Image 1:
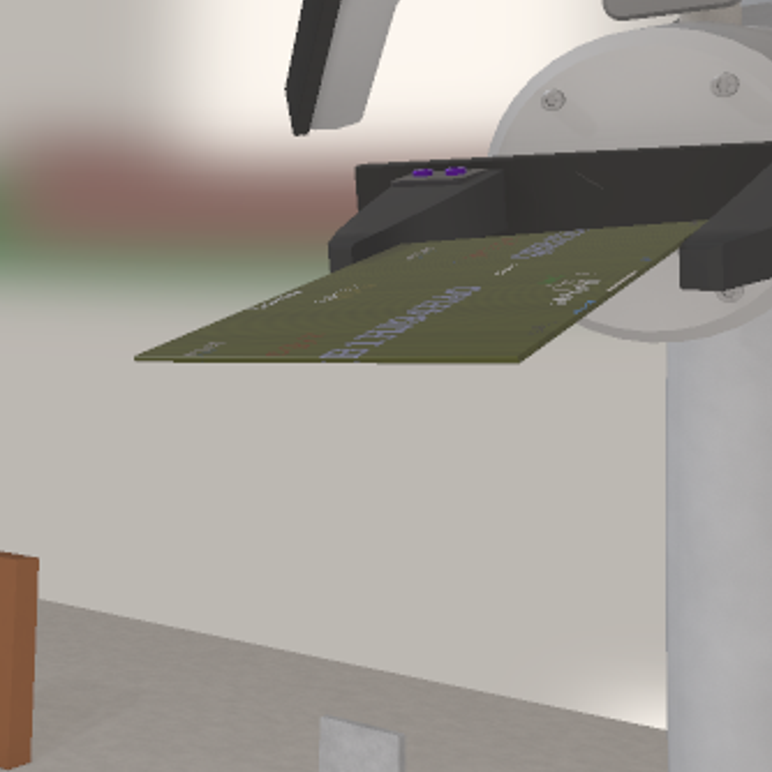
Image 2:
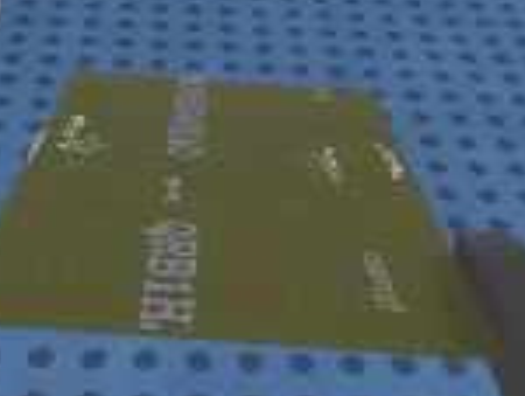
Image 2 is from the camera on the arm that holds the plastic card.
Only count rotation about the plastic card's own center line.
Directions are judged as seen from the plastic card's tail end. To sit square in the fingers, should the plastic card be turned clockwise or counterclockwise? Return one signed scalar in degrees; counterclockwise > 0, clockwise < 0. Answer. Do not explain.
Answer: 4
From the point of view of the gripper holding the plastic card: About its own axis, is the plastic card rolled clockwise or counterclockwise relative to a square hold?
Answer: clockwise
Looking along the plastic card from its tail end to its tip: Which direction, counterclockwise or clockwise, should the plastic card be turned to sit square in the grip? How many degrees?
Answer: 4° counterclockwise
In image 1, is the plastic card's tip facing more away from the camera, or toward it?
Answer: toward
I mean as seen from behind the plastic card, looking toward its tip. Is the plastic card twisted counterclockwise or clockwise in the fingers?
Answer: clockwise
